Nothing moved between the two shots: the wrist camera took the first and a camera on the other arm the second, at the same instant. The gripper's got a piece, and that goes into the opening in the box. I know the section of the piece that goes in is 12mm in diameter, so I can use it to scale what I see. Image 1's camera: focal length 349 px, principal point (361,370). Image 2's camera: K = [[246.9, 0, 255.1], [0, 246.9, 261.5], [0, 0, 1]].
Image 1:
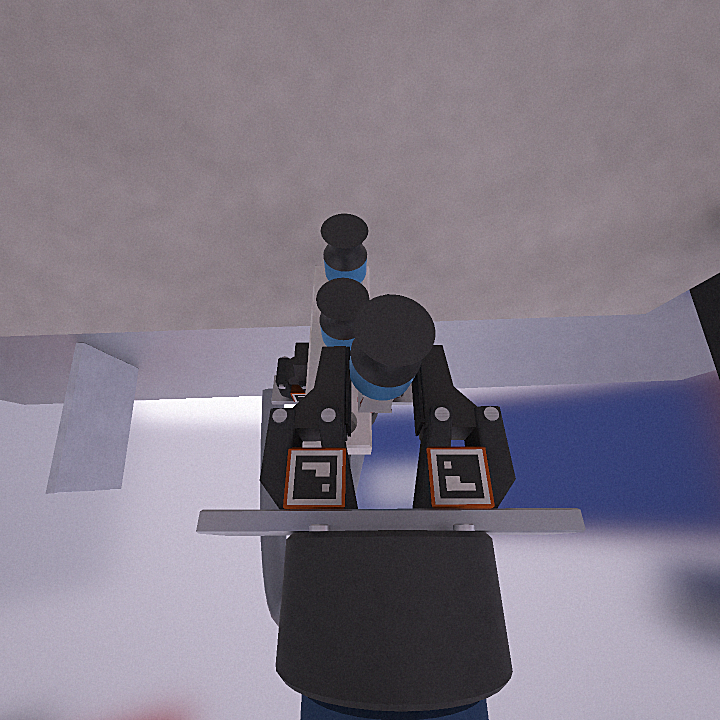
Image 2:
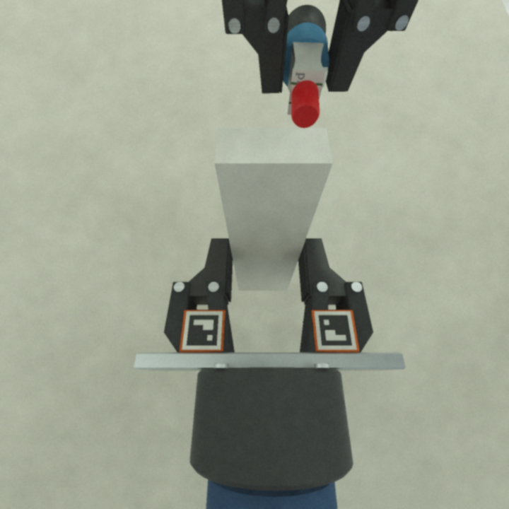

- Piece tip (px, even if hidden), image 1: (370,400)
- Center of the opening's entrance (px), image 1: (343,422)
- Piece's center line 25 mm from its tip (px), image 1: (377,380)
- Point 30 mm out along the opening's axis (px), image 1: (342,401)
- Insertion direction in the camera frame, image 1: [-0.02, 0.43, 0.90]
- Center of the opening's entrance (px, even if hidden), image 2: (278,158)
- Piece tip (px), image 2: (305,117)
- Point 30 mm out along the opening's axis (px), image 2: (275,107)
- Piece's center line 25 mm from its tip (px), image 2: (304,80)
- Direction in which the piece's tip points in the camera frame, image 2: [-0.06, 0.92, -0.39]
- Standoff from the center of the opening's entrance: 2.62 cm
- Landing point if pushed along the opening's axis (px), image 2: (311,162)
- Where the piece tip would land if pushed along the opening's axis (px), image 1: (368,418)
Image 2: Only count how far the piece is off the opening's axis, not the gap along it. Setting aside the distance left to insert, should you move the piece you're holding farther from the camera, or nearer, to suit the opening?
Nearer
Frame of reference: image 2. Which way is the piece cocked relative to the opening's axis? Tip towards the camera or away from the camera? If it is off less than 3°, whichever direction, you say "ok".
ok
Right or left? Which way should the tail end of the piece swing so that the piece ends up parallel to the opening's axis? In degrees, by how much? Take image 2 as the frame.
4° left
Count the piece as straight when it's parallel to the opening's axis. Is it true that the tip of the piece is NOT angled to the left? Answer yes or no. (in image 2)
no
